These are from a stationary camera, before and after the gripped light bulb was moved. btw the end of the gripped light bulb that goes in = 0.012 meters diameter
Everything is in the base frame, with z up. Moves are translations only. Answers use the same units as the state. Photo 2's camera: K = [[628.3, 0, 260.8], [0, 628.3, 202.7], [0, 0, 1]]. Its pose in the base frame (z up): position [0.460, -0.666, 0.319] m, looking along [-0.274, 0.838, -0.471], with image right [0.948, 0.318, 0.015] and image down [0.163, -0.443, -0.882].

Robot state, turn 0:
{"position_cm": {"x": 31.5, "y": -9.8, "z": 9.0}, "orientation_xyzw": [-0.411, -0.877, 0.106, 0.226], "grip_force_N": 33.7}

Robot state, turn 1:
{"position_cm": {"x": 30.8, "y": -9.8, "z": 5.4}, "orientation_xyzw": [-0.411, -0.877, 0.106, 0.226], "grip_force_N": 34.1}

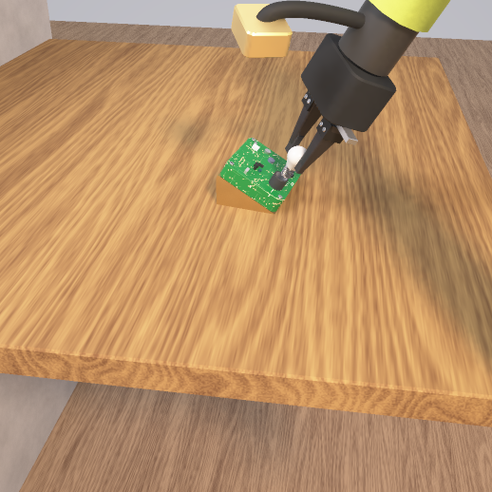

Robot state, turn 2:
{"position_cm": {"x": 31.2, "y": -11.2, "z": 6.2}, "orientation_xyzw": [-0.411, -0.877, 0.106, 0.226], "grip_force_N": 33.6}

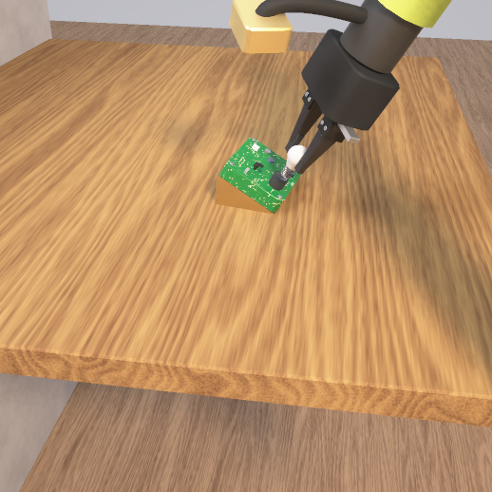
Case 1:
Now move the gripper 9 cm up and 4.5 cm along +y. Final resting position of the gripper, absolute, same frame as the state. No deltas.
{"x": 31.2, "y": -6.7, "z": 15.2}
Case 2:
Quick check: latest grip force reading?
33.6 N
